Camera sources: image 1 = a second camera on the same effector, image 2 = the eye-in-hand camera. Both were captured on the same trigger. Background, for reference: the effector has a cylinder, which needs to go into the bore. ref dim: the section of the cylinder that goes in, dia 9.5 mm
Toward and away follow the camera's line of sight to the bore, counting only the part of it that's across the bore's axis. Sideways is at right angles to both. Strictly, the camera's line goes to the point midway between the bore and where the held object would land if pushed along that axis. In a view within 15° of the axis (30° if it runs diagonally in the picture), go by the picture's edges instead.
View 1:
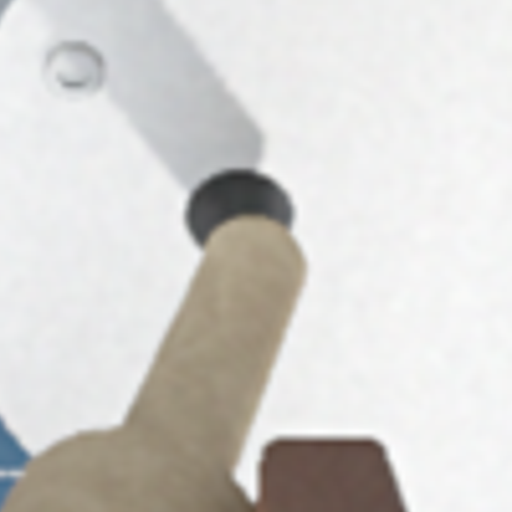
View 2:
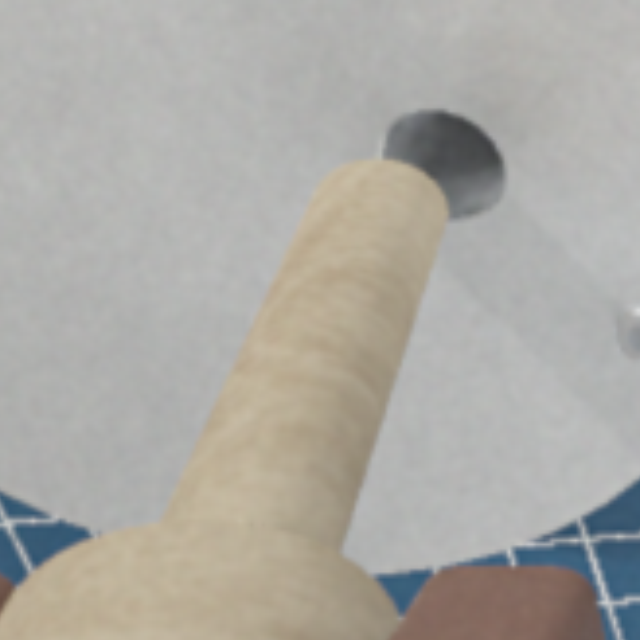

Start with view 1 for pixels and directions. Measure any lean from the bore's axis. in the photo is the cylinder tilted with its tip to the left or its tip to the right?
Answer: right

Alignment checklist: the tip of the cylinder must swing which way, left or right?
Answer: left

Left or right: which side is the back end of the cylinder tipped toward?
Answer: Left

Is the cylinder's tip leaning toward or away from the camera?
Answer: It's leaning away from the camera.

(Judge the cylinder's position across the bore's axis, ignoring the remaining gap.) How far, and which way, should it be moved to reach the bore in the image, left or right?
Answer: 1.1 mm left

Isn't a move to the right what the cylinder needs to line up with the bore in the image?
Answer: No
